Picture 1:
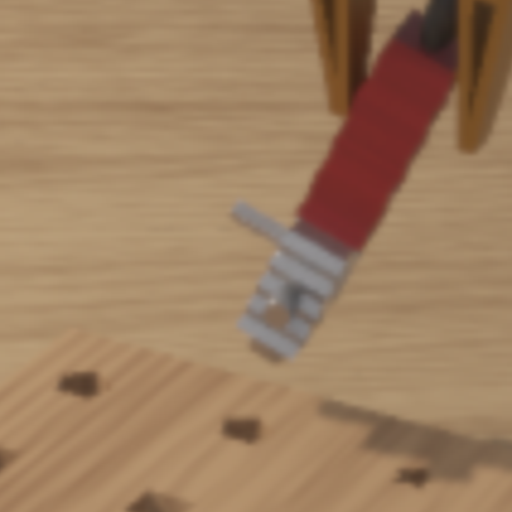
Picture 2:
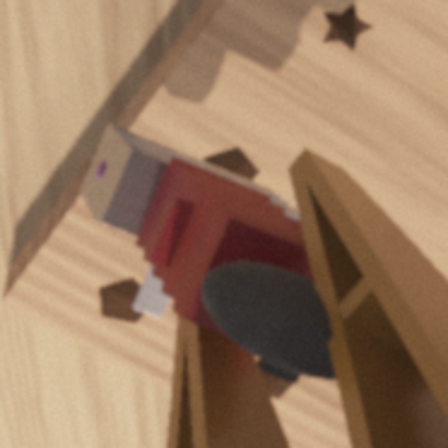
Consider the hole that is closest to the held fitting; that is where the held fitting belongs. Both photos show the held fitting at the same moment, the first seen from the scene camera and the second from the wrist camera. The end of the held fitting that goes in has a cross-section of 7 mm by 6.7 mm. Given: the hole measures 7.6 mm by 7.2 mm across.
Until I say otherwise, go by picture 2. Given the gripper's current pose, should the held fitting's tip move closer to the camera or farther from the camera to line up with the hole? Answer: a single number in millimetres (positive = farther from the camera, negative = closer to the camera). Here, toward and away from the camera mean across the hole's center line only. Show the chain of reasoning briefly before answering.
Picture 2: tip at (169, 181), hole at (229, 172)
Picture 1: tip at (268, 348), hole at (246, 429)
Let g be the gap along the axis, d the offset away from picture 2's camera, and s the offset to the right in picture 2
s ≈ -7.4 mm
In picture 2 it looks 0.5 mm out along the axis: 0.51 g + 0.86 d + 0.04 s = 0.5
In picture 1 it looks 10.8 mm out along the axis: 0.88 g - 0.1 d - 0.45 s = 10.8
Solving: g = 8.1 mm, d = -3.8 mm
Final answer: 3.8
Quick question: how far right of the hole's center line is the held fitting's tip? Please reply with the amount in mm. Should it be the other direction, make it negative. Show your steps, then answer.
Tip at (169, 181), hole at (229, 172)
Gap along the axis ≈ 8.0 mm
Pushed straight in, it lands at (168, 149)
Its miss has a component of 59.0 px left
Scale that way ≈ 7.95 px/mm
Offset = 59.0 / 7.95 = 7.4 mm
Final answer: -7.4
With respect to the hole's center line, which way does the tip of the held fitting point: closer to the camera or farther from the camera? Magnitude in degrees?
Farther, 20 deg
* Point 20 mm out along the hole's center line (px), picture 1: (255, 290)
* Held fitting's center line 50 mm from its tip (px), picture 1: (437, 33)
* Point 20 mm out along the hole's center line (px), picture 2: (236, 261)
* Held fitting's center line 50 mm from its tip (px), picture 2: (266, 294)
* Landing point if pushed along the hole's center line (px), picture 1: (264, 402)
